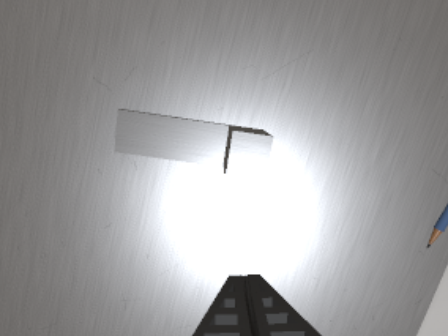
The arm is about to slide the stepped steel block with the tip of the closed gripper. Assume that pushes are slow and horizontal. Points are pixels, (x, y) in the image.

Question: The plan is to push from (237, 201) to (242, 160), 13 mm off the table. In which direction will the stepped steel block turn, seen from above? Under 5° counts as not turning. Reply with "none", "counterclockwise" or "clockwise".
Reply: counterclockwise
